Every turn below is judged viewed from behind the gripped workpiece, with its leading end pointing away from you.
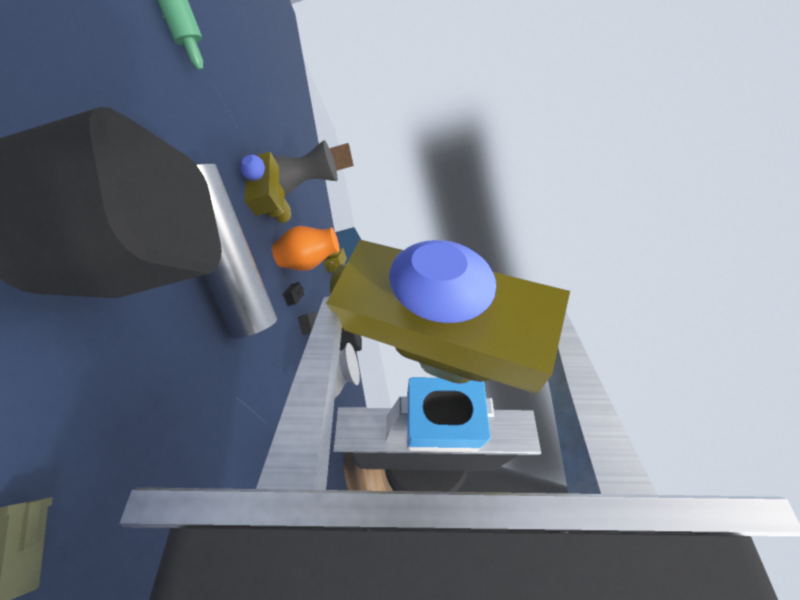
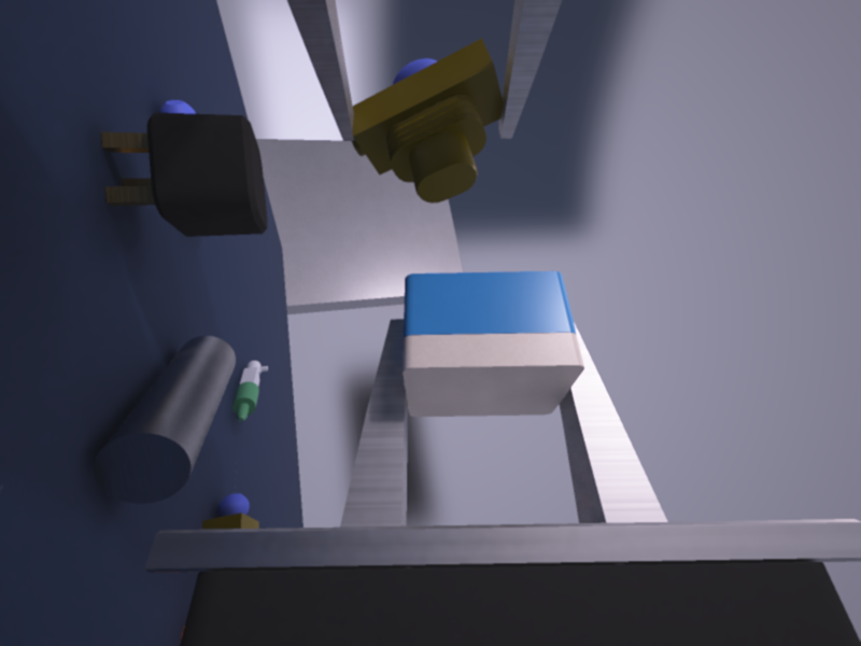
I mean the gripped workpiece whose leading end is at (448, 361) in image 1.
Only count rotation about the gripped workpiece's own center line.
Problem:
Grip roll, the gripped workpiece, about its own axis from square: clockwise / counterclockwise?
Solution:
Clockwise
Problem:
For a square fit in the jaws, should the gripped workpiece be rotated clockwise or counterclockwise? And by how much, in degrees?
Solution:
Counterclockwise, 21°
